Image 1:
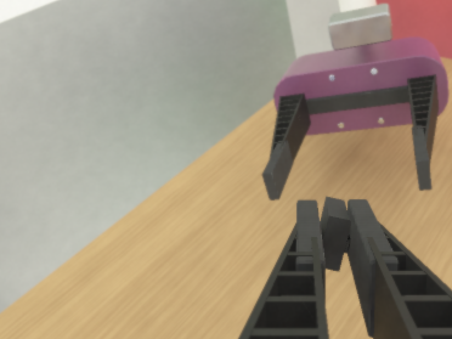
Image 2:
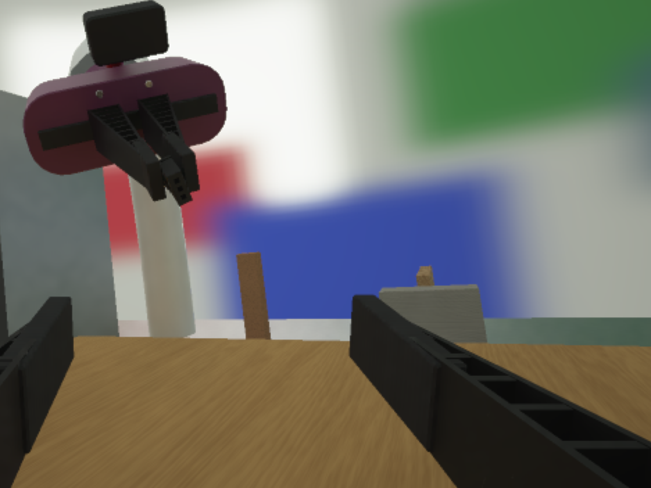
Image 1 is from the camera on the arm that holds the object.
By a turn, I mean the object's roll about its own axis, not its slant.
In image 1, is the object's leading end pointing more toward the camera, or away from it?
away

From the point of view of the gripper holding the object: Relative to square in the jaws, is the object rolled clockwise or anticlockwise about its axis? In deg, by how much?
clockwise, 12.6 degrees
